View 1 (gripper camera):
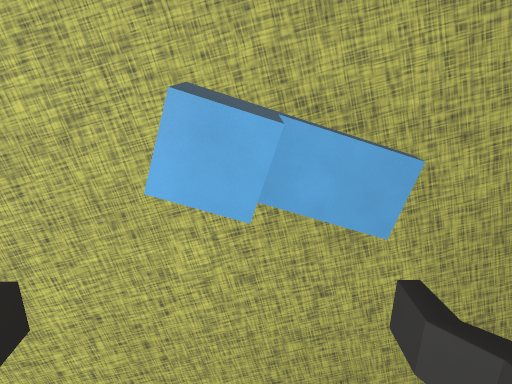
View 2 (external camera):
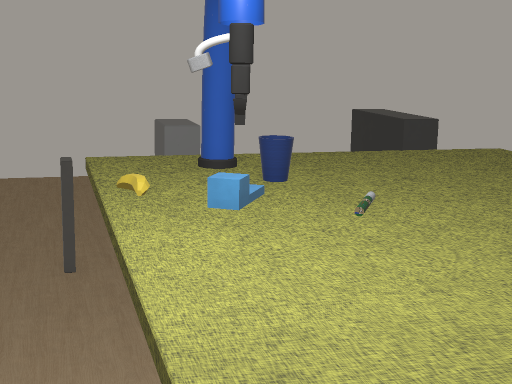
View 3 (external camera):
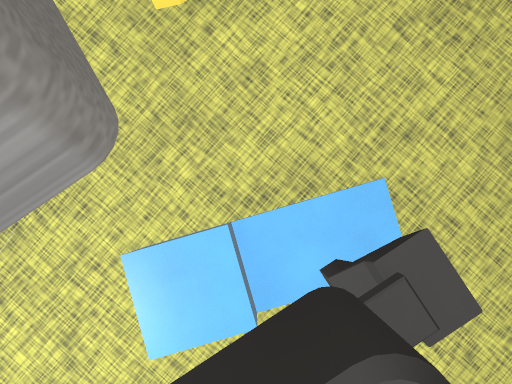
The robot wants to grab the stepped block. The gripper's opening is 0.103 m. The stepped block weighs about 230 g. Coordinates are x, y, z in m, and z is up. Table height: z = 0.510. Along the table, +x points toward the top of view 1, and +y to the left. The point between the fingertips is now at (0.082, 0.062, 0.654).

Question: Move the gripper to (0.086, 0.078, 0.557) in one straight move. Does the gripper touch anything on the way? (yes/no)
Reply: no
